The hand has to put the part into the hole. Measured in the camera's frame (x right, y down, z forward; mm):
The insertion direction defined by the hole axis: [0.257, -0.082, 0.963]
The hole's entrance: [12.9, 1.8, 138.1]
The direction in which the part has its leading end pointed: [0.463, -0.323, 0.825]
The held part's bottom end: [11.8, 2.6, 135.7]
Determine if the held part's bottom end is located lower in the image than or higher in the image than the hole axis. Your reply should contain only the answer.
Lower

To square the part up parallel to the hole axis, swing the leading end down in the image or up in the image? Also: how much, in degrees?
Down, 14.6°

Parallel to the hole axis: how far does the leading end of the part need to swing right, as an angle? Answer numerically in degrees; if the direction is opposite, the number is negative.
-13.2

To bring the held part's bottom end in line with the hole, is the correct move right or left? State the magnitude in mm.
Right, 0.5 mm
